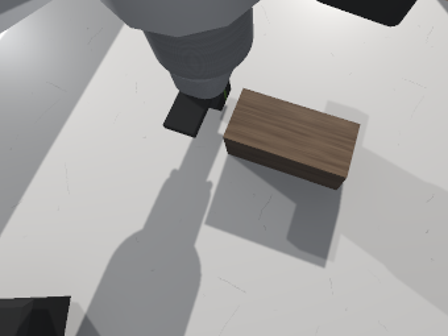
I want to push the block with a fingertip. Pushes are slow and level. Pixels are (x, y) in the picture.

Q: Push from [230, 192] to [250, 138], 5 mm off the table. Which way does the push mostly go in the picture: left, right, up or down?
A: up

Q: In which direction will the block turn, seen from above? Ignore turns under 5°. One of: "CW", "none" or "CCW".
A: CW
